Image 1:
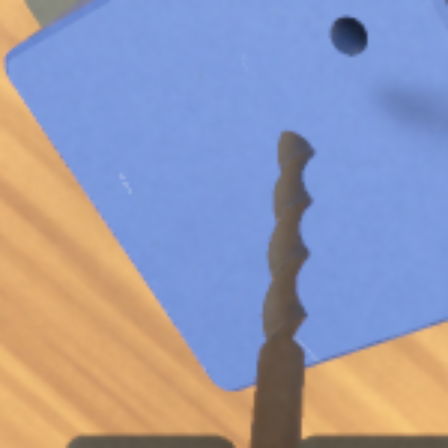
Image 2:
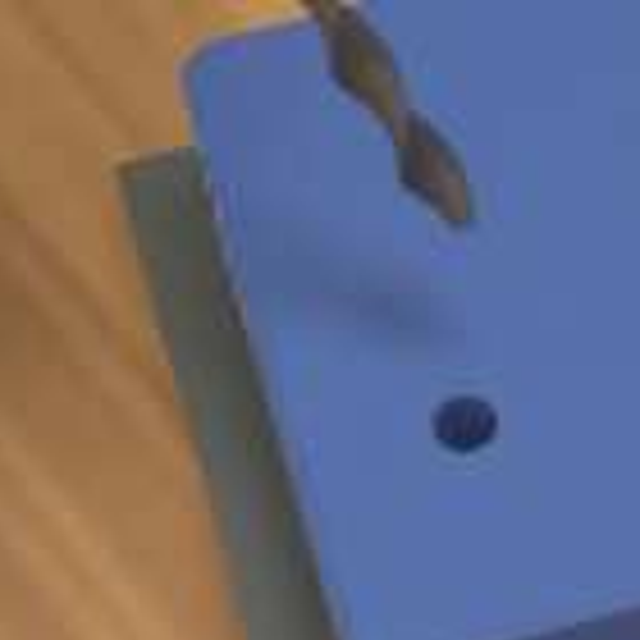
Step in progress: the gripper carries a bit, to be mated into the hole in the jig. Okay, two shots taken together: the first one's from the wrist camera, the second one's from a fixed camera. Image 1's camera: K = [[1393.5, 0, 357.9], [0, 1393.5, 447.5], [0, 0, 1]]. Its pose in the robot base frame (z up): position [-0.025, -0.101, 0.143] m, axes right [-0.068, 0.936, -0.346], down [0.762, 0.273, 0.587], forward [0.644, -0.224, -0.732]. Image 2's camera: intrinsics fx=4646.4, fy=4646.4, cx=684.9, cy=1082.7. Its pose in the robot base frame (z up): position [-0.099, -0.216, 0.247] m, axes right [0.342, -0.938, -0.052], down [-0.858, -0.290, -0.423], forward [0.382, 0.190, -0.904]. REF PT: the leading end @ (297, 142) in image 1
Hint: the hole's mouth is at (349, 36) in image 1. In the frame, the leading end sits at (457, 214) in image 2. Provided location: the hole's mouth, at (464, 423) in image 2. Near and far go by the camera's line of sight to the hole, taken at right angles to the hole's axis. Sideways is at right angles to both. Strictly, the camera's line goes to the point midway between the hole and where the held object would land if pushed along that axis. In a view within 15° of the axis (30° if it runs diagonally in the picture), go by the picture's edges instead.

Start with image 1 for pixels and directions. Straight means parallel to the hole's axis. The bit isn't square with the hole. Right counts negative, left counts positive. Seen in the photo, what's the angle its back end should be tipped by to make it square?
16°
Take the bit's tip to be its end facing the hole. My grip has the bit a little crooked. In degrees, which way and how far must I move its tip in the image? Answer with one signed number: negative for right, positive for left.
-16°
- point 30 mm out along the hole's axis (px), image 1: (217, 175)
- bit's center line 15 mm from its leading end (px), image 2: (339, 32)
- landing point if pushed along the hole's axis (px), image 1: (352, 80)
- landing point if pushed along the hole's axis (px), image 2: (481, 360)
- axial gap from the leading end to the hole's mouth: 14.3 mm
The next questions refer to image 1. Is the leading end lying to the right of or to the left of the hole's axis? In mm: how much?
right, 3.1 mm
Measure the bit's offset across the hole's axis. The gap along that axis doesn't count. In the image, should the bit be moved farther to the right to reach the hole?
No
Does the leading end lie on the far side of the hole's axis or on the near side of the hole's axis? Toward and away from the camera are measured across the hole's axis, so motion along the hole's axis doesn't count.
far side
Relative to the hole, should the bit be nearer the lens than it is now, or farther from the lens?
Nearer
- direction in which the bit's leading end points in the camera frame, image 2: [0.38, 0.49, 0.79]
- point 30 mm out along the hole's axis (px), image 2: (410, 104)
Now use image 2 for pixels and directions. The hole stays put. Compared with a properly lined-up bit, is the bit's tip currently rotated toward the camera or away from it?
The tip is rotated 10° toward the camera.
